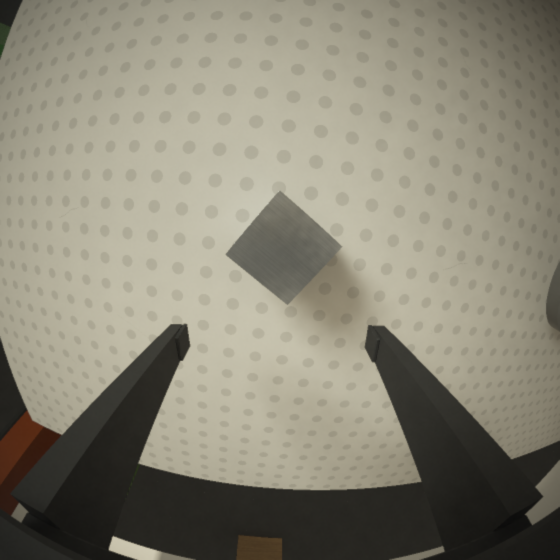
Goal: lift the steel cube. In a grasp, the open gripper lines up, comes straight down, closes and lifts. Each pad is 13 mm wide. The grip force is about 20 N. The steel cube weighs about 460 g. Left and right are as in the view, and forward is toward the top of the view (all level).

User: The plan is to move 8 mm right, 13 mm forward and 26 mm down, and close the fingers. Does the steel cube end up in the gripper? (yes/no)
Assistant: no

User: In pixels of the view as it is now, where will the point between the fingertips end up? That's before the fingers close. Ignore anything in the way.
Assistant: [293, 292]
